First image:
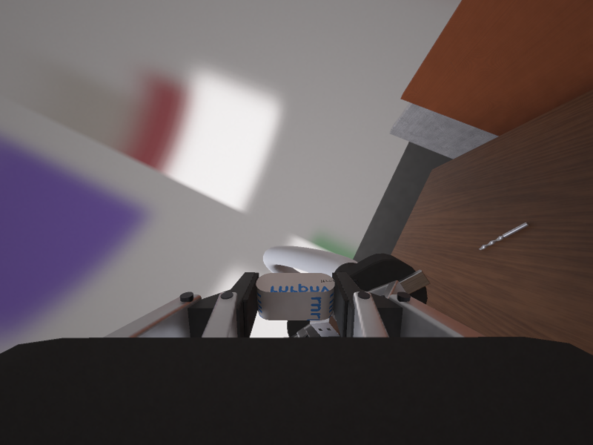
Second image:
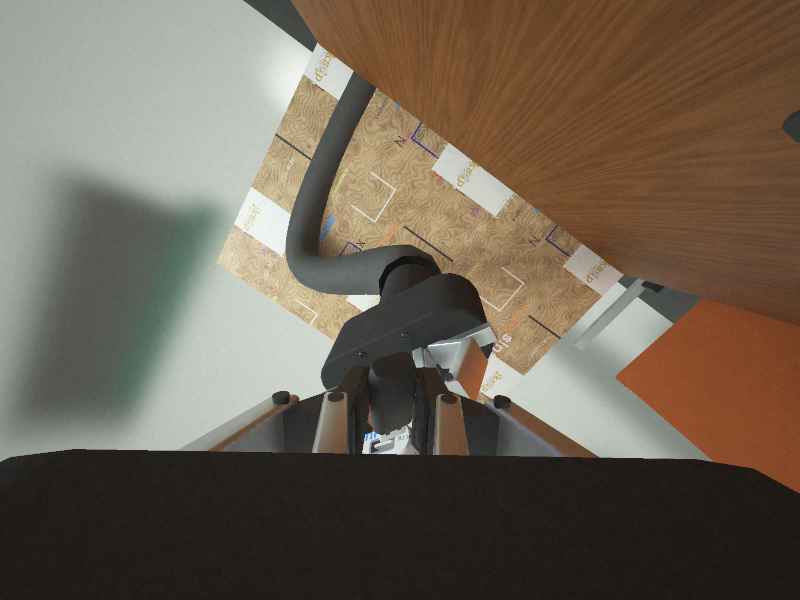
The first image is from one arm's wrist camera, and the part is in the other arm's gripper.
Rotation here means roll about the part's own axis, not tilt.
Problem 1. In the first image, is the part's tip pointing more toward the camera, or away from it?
toward
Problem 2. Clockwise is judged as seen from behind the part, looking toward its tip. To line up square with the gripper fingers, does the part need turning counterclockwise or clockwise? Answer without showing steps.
clockwise
